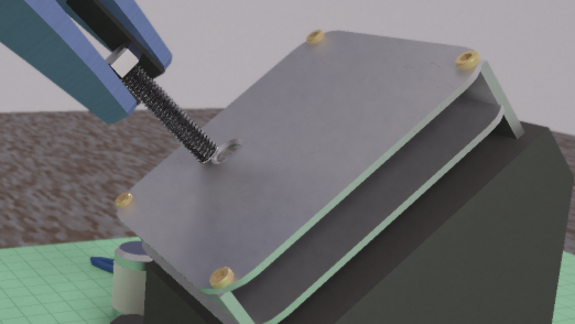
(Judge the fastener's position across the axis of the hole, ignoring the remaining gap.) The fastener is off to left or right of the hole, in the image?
Left
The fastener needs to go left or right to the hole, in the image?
Right
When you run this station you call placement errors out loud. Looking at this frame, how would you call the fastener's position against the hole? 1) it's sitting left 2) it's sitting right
1
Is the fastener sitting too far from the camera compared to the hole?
Yes
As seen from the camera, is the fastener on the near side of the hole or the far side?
far
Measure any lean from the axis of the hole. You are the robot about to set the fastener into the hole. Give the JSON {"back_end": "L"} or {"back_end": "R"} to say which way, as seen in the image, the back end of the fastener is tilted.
{"back_end": "L"}
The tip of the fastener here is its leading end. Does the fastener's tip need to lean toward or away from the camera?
It needs to lean away from the camera.
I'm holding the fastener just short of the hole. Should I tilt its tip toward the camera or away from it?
Away from the camera.
